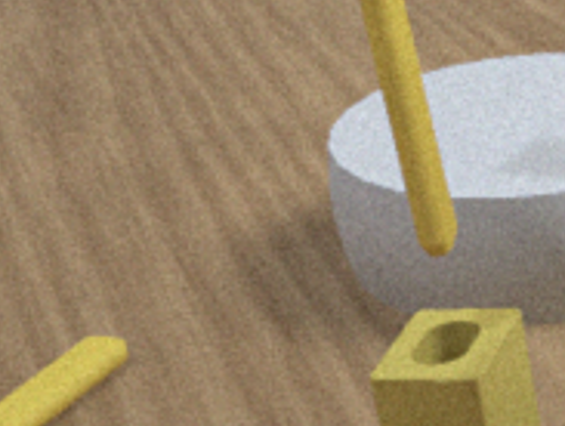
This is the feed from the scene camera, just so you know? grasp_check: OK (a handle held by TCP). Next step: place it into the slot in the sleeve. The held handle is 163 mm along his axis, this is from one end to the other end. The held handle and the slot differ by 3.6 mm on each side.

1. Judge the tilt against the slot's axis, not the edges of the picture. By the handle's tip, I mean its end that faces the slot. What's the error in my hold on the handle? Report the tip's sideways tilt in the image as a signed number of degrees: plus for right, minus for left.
2.8°
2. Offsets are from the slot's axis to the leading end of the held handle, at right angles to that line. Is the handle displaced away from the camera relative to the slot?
Yes
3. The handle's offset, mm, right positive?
3.2 mm
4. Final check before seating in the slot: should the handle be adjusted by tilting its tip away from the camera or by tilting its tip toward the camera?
It should be adjusted by tilting its tip 7.0° away from the camera.
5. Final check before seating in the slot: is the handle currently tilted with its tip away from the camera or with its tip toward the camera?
It is tilted with its tip 7.0° toward the camera.
